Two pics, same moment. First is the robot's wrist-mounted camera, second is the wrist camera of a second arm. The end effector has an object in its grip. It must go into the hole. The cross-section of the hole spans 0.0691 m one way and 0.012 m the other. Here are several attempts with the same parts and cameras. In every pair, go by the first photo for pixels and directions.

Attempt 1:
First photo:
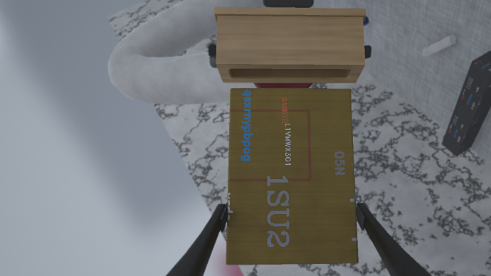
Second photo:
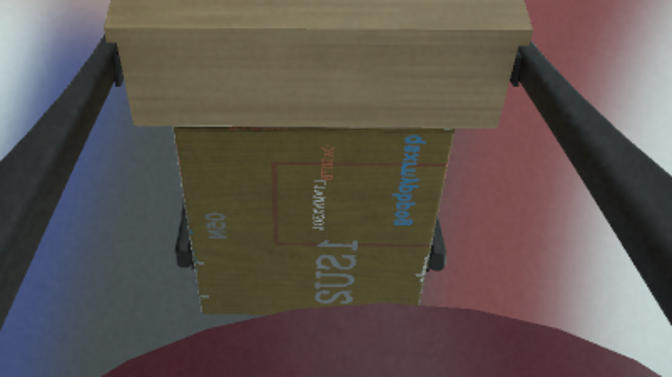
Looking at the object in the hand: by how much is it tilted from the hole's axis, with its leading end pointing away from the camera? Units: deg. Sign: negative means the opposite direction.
0.0
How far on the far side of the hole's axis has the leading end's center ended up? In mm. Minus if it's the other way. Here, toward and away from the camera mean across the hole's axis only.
0.0
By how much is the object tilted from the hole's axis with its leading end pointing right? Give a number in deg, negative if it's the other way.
0.0
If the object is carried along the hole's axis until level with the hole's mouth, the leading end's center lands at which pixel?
[290, 74]
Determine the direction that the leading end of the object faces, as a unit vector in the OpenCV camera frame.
[-0.01, -0.98, 0.19]
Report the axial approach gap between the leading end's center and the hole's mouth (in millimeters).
10.7

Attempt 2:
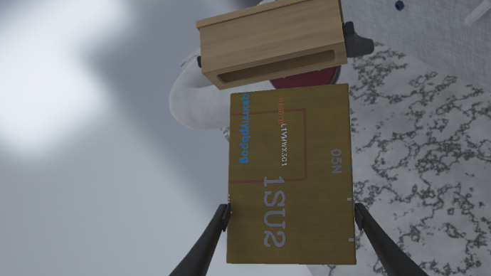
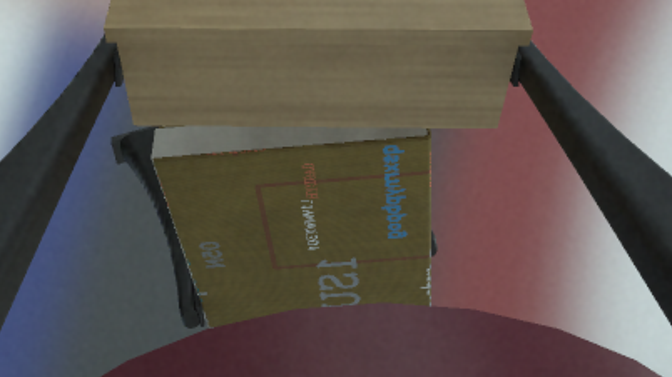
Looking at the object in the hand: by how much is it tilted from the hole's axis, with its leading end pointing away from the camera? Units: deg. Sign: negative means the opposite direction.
-3.0
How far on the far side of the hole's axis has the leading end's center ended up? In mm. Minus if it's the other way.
1.3
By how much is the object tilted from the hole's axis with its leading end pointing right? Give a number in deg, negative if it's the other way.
5.3
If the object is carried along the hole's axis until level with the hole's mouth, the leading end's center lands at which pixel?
[286, 68]
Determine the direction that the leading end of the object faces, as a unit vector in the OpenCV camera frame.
[-0.01, -0.98, 0.19]
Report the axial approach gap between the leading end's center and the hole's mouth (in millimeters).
14.9

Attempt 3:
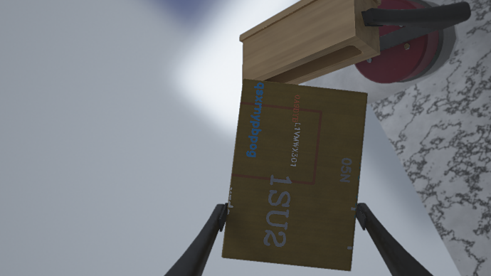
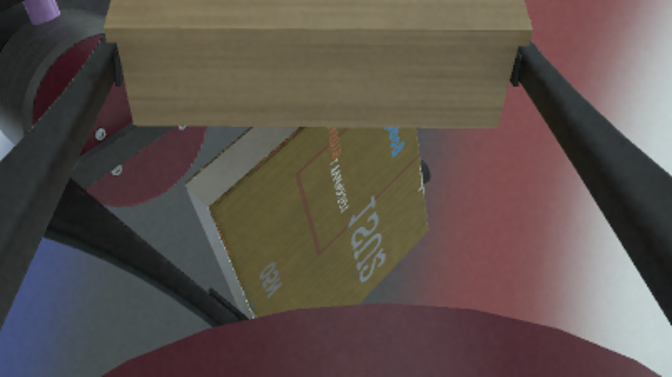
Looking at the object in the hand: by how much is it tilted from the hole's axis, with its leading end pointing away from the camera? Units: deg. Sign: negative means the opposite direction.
-6.4
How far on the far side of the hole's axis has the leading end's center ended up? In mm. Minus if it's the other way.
-4.7
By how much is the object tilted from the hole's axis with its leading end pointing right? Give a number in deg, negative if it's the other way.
7.0
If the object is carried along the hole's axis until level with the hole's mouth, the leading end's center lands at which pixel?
[304, 66]
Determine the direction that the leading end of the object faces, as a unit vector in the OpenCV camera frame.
[0.11, -0.99, 0.07]
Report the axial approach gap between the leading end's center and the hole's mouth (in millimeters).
12.7
